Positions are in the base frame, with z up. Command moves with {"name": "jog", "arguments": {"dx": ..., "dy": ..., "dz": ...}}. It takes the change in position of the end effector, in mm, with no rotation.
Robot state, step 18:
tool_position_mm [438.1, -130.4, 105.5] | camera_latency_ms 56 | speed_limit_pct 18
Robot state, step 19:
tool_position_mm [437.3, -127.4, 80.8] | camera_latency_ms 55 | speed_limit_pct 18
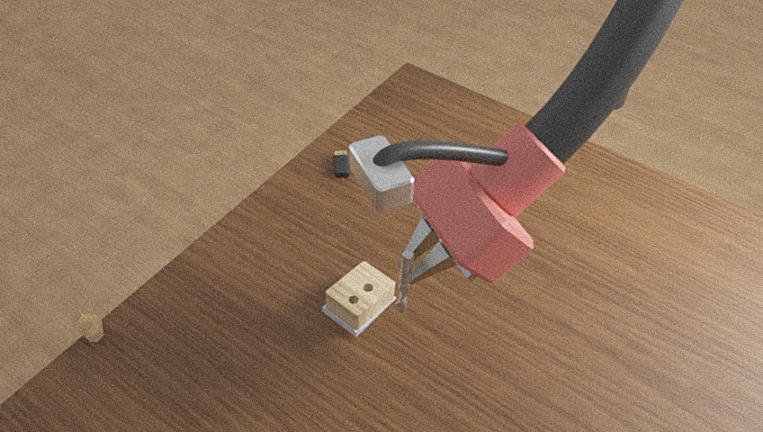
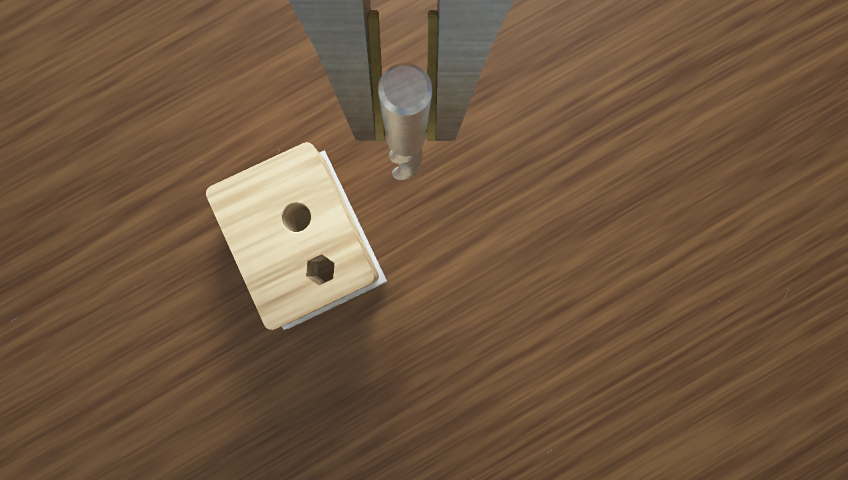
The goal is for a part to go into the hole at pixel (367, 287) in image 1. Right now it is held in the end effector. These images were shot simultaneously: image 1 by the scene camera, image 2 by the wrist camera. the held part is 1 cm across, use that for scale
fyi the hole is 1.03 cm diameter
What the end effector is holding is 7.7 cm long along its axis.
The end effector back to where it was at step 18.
{"name": "jog", "arguments": {"dx": 0.8, "dy": -3.0, "dz": 24.7}}
